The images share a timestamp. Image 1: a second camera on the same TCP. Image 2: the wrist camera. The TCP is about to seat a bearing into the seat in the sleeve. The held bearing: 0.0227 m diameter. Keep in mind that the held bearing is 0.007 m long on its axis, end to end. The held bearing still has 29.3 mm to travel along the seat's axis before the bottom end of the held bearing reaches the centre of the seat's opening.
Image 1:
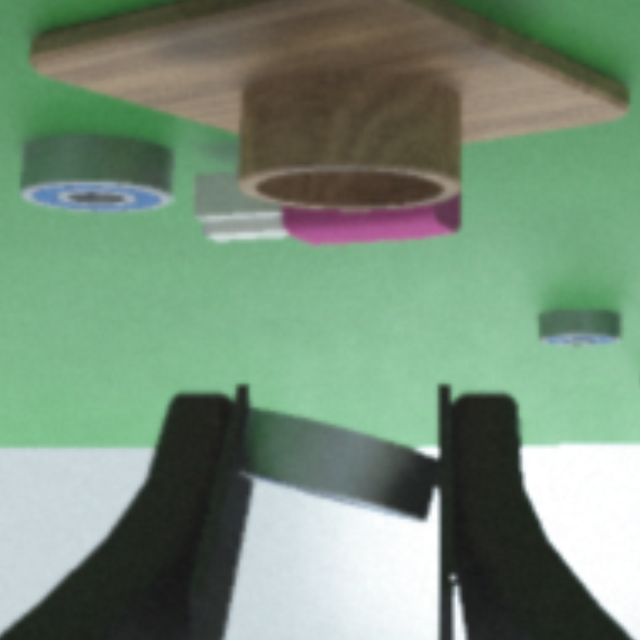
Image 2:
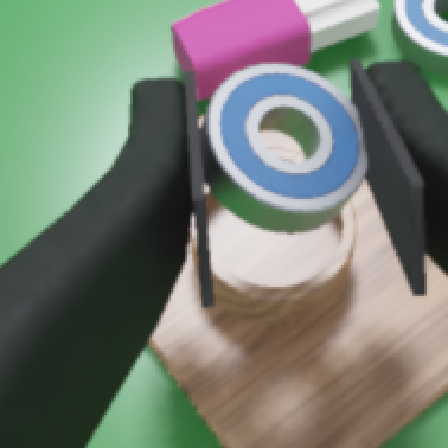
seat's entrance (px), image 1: (350, 189)

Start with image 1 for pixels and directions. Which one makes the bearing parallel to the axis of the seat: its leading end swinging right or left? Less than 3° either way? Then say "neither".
left
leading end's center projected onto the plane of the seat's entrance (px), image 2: (272, 247)
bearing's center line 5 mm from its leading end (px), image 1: (335, 479)
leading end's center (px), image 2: (275, 158)

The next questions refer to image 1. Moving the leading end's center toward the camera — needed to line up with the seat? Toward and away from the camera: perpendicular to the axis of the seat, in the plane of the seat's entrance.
no

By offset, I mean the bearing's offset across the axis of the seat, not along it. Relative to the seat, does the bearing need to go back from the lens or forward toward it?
Back from the lens, 5 mm.
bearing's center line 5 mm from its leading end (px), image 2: (285, 141)
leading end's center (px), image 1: (347, 435)
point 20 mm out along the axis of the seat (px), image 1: (347, 356)
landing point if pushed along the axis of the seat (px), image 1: (351, 181)
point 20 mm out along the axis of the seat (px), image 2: (273, 159)
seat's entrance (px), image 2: (271, 219)
